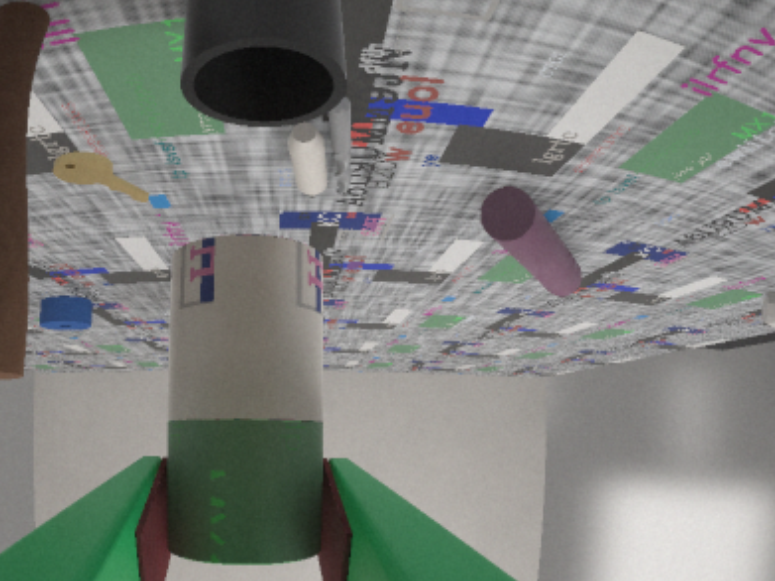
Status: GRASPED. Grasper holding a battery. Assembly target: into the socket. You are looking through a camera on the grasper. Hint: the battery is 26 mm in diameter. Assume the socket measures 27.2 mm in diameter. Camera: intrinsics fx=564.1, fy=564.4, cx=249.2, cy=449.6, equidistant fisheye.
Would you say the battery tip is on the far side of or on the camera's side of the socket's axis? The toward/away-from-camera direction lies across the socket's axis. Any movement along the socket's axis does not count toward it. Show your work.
Leading end at (247, 258), socket at (263, 87)
Gap along the axis ≈ 37.2 mm
Pushed straight in, it lands at (249, 83)
Its miss has a component of 4.4 px towards the camera
Scale that way ≈ 2.77 px/mm
Offset = 4.4 / 2.77 = 1.6 mm
So: camera's side
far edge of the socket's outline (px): (262, 121)
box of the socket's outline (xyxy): [193, 46, 333, 121]
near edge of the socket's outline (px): (264, 46)
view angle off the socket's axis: 55°
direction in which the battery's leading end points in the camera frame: [0.01, -1.00, -0.02]
